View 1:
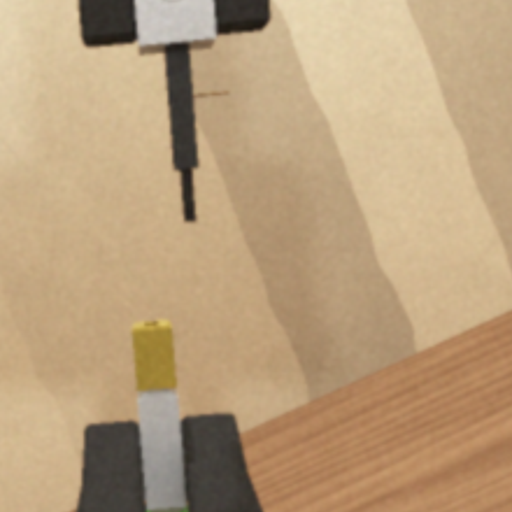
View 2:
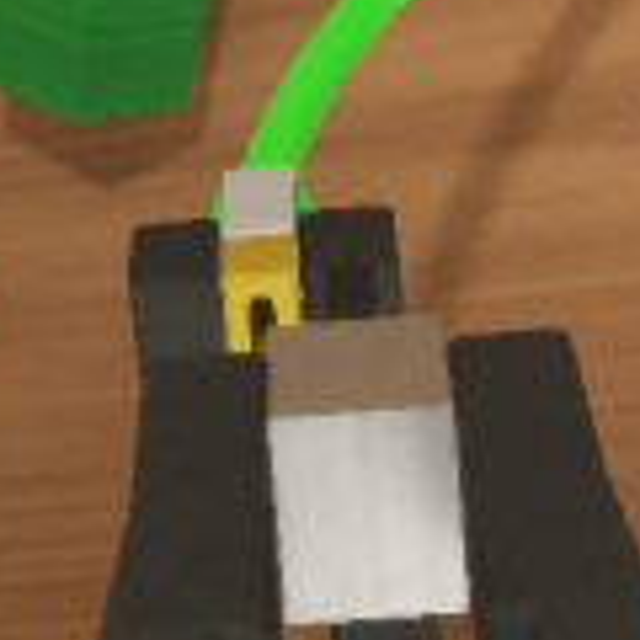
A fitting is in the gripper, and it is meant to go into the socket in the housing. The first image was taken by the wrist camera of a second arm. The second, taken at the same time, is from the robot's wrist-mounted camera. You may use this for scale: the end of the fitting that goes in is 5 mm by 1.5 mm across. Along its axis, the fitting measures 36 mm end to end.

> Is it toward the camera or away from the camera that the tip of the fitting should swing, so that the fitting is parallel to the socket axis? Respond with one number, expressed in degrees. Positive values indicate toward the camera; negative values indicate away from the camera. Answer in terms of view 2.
1
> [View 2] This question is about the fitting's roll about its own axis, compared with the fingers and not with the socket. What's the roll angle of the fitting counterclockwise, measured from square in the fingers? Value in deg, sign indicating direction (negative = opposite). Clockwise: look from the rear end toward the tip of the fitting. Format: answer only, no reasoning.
0
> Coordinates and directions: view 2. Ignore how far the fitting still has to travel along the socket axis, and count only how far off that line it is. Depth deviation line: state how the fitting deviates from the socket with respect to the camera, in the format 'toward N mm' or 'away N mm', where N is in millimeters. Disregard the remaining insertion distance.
toward 7.4 mm
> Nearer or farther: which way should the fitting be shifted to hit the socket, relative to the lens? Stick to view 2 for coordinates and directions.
Farther
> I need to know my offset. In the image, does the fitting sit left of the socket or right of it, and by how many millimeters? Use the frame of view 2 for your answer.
Right of it, 5.7 mm
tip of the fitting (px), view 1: (190, 222)
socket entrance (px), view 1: (151, 323)
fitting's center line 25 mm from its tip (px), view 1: (174, 24)
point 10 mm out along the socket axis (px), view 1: (144, 243)
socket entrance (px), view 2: (263, 332)
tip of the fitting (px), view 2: (350, 286)
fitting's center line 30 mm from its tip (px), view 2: (365, 470)
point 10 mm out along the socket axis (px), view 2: (263, 387)
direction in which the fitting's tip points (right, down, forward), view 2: [0.04, -0.34, 0.94]
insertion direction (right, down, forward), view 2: [0.04, -0.35, 0.94]
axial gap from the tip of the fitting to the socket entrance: 12.0 mm
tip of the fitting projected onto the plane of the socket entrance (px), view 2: (345, 224)
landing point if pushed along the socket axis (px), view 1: (197, 314)
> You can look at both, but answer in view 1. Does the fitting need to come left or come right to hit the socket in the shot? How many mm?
Left, 5.9 mm
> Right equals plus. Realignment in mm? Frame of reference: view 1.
-5.9 mm
